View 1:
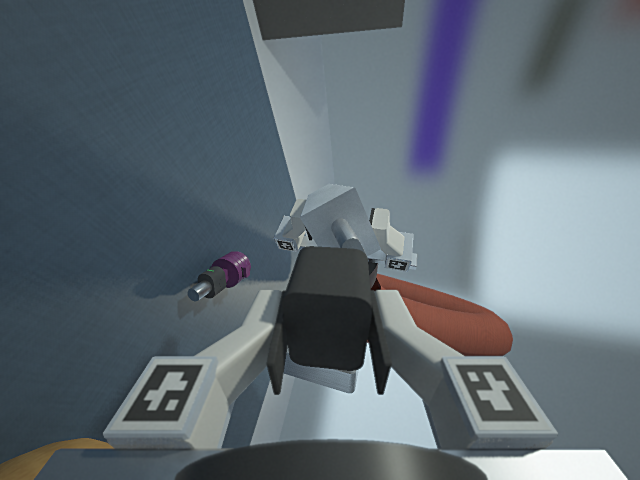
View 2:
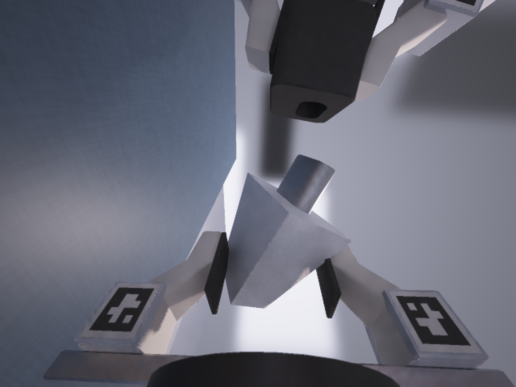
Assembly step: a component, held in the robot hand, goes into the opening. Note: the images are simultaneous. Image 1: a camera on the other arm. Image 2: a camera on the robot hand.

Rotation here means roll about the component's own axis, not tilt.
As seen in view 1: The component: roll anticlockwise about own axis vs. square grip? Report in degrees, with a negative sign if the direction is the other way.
26
